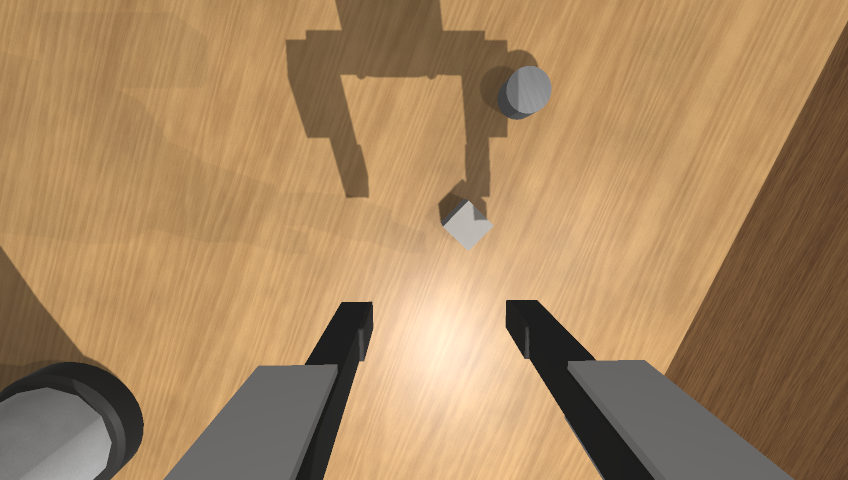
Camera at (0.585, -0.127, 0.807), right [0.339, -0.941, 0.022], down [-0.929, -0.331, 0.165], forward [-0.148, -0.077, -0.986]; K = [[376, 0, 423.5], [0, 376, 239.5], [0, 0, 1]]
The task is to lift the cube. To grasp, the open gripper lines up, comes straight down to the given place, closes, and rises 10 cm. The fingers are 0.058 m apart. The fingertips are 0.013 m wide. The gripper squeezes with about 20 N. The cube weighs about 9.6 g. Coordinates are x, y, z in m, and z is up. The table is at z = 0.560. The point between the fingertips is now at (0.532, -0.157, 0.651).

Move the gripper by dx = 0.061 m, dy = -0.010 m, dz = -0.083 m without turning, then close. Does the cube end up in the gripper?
No
